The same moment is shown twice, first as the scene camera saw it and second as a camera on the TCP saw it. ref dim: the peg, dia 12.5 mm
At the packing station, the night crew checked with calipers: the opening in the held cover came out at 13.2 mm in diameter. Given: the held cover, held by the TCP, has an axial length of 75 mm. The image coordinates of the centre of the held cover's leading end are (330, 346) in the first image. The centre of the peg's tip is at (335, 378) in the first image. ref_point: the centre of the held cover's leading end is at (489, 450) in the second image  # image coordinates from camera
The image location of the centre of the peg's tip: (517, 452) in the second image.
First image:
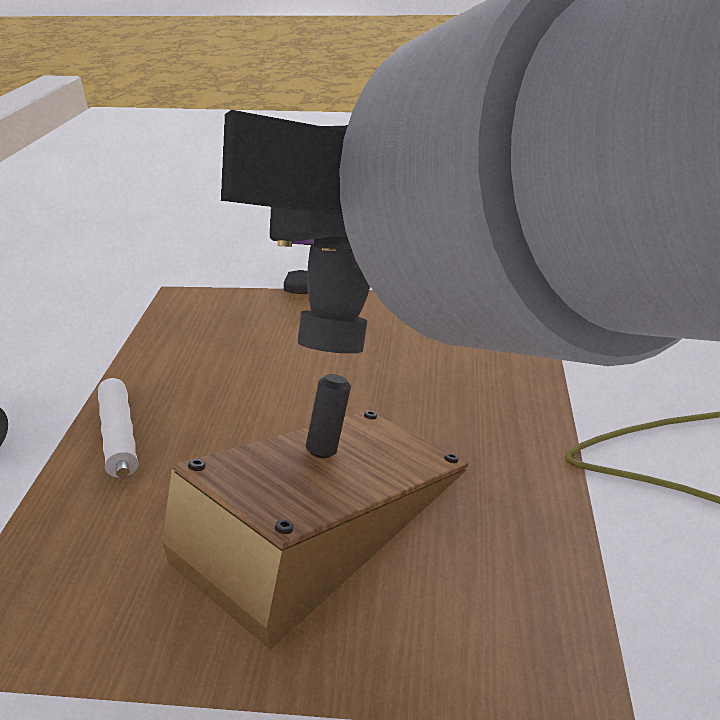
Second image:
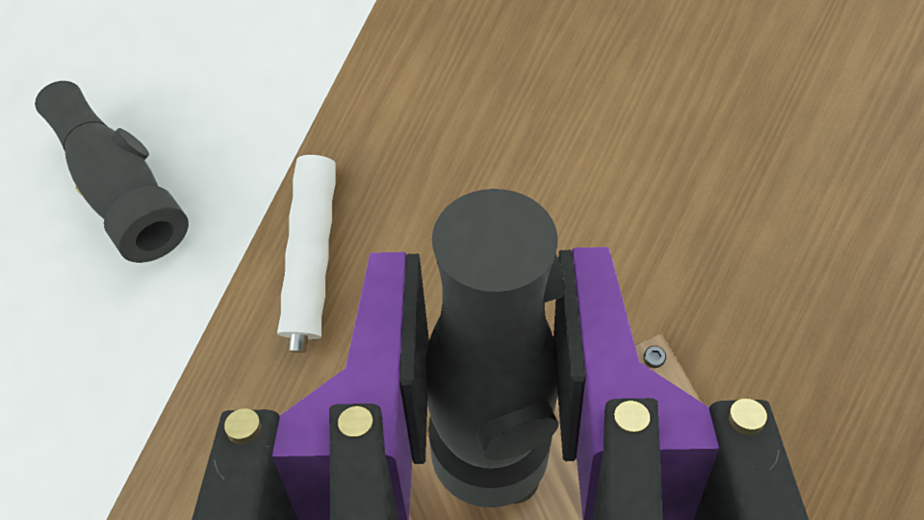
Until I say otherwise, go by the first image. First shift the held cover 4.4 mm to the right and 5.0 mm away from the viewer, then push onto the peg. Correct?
Not yet. Tilt the held cover's back end 4° to the right and 9° toward the viewer, pivoting on its leading end. Then make that move, and guide it straight on.
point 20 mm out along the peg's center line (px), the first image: (346, 328)
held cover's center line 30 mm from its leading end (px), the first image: (341, 264)
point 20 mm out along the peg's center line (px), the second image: (520, 431)
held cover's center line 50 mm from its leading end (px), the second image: (492, 330)
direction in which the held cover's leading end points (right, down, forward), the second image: [0.02, 0.56, 0.83]
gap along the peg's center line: 13.5 mm
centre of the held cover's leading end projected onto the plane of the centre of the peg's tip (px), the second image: (489, 463)
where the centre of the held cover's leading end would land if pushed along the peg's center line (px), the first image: (323, 380)
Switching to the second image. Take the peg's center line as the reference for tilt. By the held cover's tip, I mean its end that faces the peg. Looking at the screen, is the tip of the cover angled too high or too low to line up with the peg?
Too low
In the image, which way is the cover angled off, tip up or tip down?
Tip down
